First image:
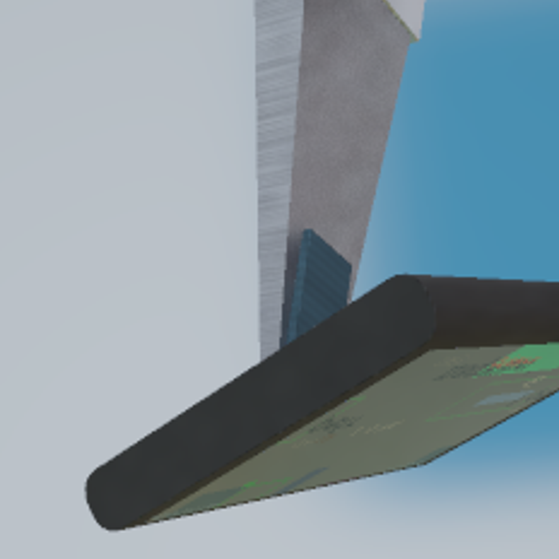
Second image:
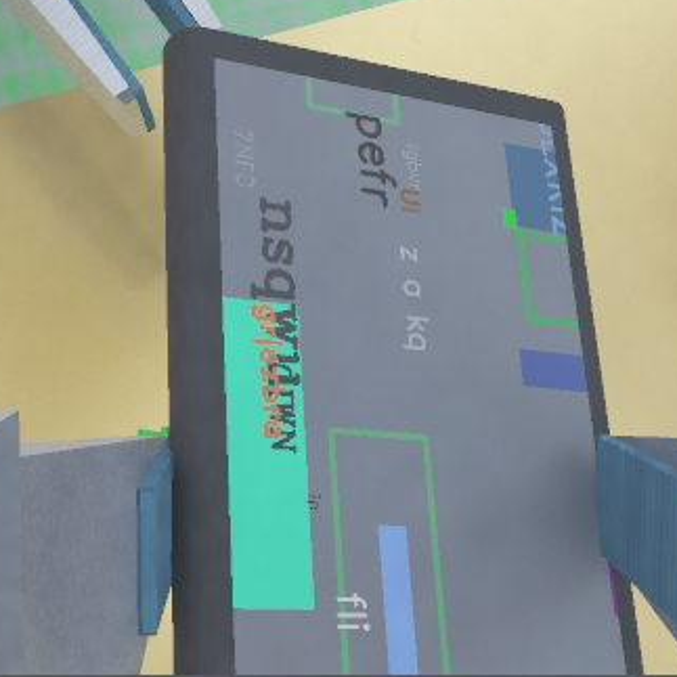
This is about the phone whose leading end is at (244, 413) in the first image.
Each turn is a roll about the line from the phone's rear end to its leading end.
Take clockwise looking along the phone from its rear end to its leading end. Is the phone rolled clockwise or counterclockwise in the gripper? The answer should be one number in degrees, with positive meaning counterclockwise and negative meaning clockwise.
-23
